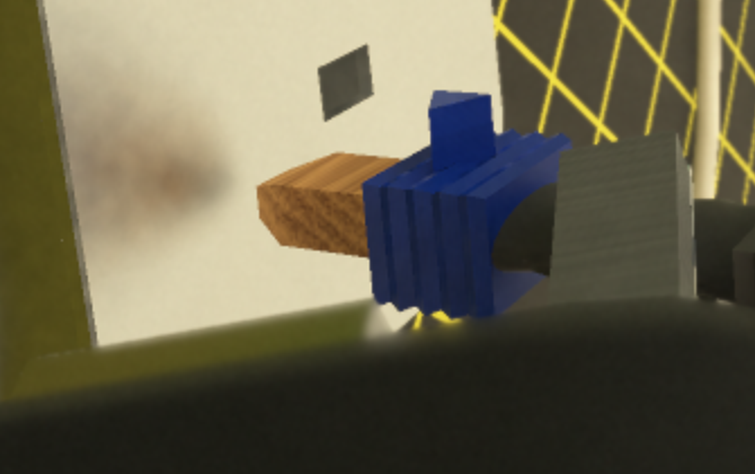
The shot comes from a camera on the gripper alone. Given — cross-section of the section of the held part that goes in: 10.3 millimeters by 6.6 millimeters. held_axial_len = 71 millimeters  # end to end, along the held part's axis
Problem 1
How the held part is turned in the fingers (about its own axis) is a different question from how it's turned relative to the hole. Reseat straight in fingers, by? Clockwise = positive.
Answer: -27°
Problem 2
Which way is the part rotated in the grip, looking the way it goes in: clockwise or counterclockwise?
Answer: clockwise
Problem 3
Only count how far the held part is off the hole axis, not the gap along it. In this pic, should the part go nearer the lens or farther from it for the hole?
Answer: Farther
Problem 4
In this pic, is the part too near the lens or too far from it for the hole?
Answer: Too near
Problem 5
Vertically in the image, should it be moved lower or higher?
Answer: Higher
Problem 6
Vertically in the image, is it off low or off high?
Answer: Low
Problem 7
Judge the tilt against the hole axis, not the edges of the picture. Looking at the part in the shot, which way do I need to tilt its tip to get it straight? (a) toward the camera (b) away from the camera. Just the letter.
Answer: a
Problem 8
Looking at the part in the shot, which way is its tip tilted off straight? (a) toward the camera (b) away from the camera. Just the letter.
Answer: b
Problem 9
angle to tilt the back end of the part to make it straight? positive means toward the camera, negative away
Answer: -2°
